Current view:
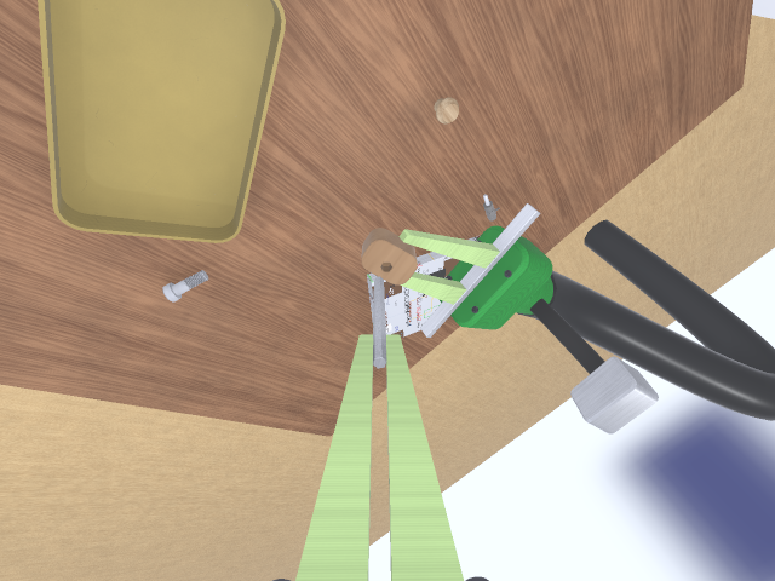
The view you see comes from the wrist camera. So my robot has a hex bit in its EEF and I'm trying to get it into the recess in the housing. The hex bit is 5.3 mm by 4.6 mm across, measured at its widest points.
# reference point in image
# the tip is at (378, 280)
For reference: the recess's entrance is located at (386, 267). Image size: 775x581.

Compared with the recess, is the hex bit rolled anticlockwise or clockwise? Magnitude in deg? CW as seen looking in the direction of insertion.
Hard to tell from this view: somewhere between 5° clockwise and 27° anticlockwise. I'd look again from closer, or from another side.
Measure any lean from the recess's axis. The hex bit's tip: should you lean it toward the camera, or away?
toward
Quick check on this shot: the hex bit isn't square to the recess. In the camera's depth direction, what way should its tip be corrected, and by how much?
Toward the camera, 6°
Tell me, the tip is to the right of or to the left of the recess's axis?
left
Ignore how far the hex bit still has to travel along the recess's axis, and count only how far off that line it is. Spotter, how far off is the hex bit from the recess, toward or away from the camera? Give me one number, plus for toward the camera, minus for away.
-6.2 mm
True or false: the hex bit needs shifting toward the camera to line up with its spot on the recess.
True
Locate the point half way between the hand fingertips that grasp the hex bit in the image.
(379, 338)
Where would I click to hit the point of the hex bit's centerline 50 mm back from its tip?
(379, 330)
